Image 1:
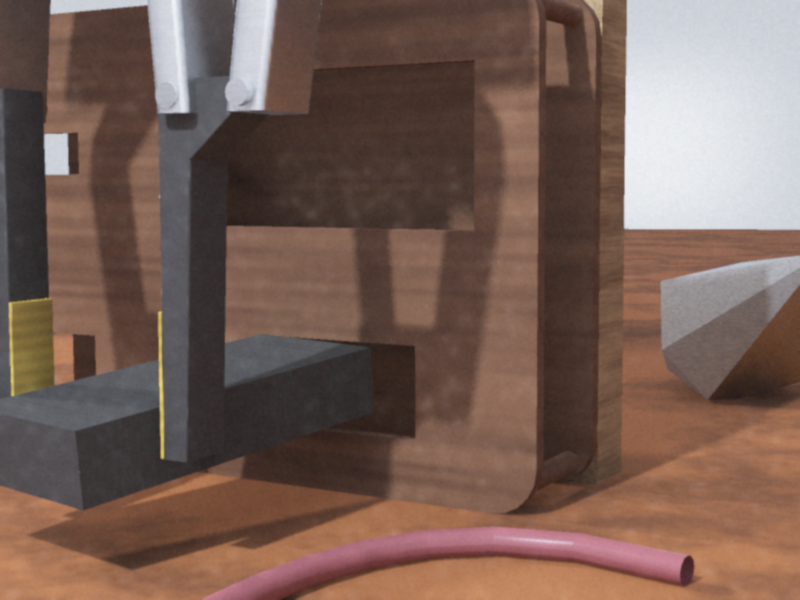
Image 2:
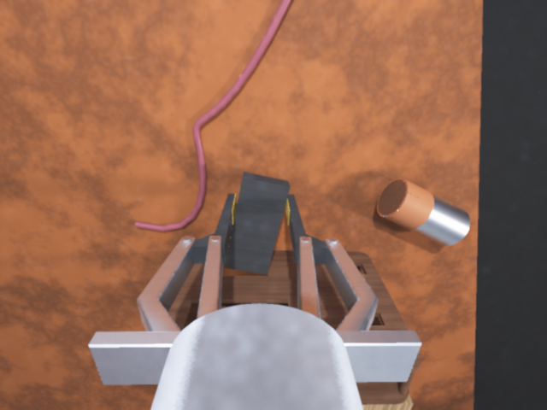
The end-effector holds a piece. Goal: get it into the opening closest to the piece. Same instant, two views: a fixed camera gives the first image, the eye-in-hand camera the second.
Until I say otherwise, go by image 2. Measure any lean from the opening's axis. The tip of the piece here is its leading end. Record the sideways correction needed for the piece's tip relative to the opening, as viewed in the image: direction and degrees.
Right, 12°
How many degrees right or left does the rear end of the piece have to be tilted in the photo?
12° left.
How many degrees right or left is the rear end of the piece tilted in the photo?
12° right.
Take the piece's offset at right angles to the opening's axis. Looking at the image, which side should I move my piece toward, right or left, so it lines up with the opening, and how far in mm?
Left, 2.5 mm
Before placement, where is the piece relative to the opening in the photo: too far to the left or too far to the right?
It's too far to the right.
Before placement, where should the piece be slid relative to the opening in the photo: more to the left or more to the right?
It should be slid more to the left.
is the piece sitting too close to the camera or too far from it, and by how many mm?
too close to the camera, 3.9 mm
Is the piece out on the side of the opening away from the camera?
No
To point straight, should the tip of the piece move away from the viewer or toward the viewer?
away
